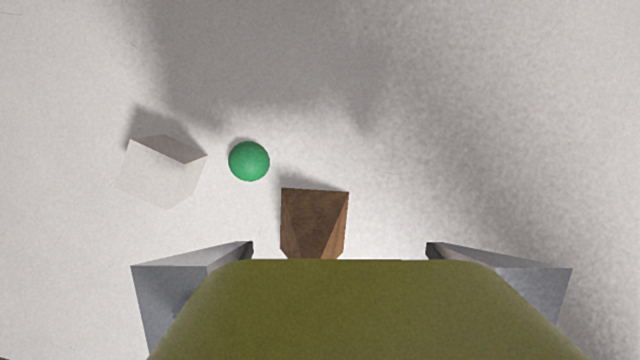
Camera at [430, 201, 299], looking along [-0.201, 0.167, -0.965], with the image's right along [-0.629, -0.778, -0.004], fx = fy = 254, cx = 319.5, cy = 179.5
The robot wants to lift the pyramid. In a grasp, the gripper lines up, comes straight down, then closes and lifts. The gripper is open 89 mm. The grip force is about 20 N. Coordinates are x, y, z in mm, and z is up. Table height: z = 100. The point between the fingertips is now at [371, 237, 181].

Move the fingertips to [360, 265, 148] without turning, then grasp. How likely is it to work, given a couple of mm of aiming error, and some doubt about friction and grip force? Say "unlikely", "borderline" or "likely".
likely

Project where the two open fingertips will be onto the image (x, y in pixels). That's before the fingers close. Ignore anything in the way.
[246, 255] and [378, 256]

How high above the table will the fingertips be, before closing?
48 mm

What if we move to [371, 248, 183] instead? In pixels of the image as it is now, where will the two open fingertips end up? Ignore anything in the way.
[236, 260] and [408, 261]

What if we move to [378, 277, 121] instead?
[227, 229] and [343, 230]

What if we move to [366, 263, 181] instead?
[224, 280] and [389, 281]

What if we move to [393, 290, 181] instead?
[152, 273] and [318, 274]
